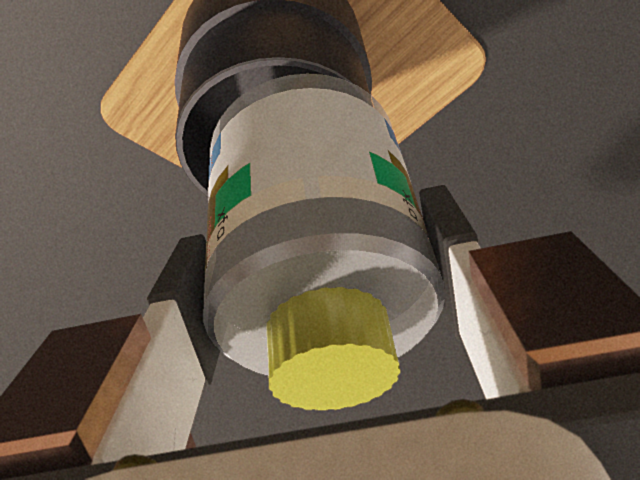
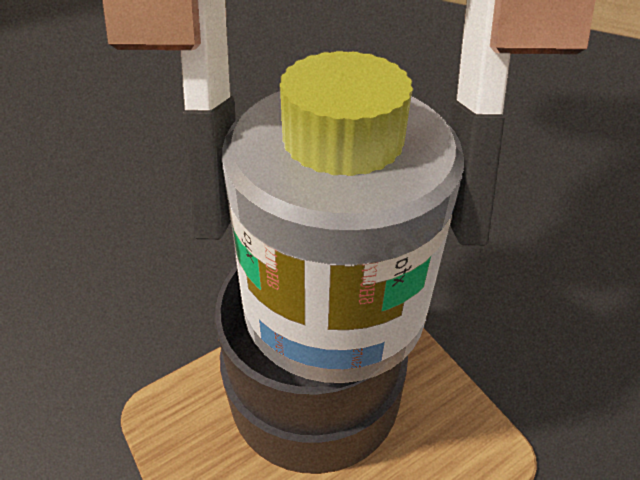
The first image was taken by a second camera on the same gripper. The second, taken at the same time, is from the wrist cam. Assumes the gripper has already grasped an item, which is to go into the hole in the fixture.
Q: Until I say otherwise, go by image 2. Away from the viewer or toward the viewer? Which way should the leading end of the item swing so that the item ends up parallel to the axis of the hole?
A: away
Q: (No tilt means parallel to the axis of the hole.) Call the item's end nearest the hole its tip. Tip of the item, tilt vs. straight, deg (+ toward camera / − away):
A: 2°
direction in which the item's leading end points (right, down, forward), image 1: [-0.11, -0.73, 0.67]
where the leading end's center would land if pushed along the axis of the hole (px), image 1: [303, 149]
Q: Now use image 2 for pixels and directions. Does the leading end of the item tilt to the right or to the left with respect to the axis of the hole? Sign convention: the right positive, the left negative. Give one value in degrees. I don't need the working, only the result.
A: -1
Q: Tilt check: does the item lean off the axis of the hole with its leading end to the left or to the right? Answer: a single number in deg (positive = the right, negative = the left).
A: -1
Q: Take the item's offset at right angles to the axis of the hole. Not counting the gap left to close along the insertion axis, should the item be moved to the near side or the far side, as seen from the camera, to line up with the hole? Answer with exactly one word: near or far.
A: far
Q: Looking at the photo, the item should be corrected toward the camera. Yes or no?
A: No
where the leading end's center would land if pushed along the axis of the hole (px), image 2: [334, 309]
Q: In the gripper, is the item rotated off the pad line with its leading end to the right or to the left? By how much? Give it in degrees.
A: left, 1 deg
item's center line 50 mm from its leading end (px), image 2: [342, 155]
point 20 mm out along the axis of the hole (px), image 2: [310, 255]
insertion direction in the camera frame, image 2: [0.01, 0.68, 0.74]
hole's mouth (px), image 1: [278, 149]
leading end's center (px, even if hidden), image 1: [303, 151]
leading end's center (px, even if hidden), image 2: [334, 306]
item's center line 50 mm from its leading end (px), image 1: [324, 306]
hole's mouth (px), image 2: [311, 303]
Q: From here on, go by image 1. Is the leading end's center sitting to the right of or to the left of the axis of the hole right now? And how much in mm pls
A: right, 6.4 mm
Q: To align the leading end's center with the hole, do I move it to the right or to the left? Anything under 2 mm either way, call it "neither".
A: left
